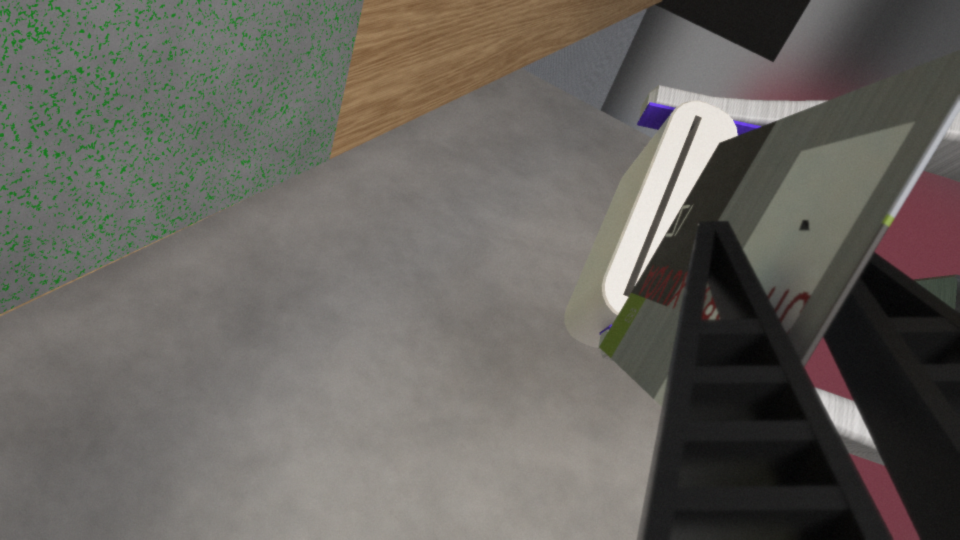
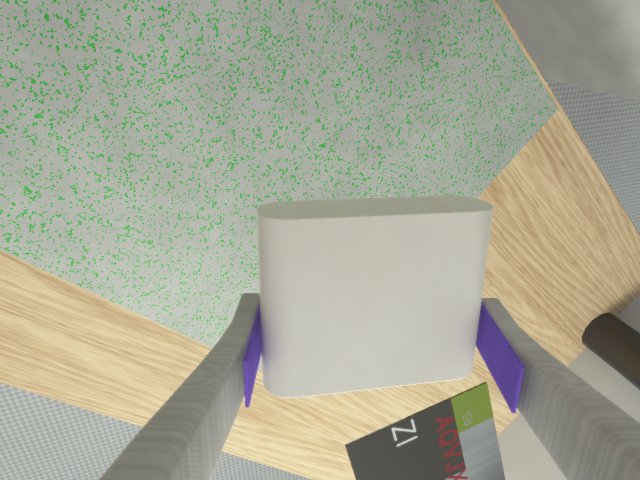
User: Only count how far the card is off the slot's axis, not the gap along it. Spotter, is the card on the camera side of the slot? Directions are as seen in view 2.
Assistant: No
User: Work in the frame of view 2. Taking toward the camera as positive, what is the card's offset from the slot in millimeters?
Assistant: -8.0 mm
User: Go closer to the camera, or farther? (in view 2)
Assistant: Closer.
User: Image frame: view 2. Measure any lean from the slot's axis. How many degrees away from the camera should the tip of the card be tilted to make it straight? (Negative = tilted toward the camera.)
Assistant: 3°
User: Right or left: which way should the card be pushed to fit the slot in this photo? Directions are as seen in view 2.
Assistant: It should be pushed to the left.
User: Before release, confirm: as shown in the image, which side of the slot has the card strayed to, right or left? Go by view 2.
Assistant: Right
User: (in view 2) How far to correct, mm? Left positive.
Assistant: 17.7 mm
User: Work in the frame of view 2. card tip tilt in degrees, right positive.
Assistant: -15
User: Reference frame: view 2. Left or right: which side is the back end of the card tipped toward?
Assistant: Right
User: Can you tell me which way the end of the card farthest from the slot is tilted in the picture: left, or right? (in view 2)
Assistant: Right
